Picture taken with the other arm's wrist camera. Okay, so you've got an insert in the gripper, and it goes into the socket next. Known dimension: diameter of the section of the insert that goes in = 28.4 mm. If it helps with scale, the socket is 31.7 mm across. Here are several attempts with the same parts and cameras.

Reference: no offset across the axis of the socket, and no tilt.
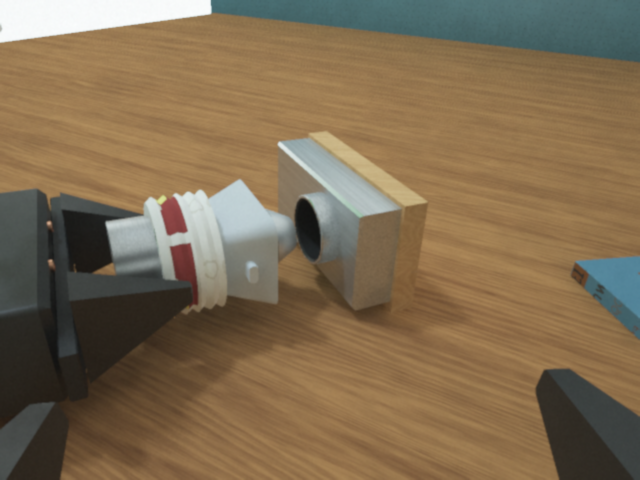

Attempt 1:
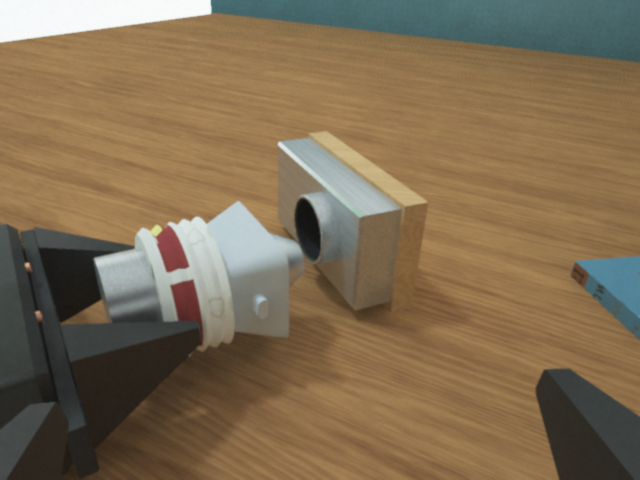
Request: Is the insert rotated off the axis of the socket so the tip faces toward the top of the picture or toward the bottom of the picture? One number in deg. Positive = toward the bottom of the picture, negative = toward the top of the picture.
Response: -3

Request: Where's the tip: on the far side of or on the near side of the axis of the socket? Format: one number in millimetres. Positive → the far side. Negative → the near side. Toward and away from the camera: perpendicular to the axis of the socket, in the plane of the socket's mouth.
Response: -20
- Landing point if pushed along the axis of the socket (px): (327, 251)

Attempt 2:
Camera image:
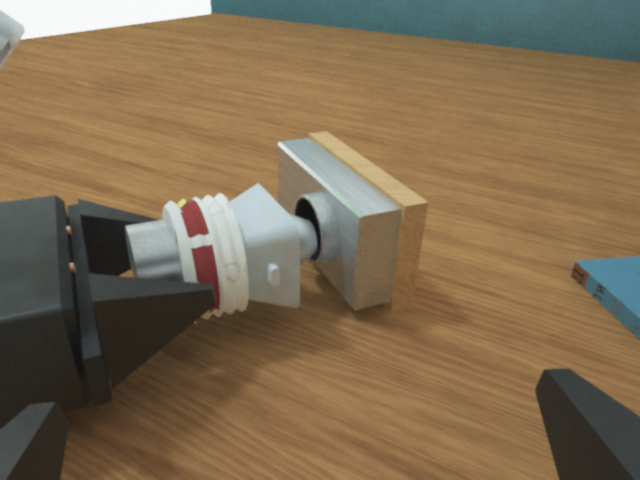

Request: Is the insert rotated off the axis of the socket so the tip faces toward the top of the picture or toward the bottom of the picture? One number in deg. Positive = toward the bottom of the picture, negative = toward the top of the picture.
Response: 0

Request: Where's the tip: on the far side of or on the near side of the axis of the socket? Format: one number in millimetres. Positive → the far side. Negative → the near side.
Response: -7
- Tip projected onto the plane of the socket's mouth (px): (313, 236)
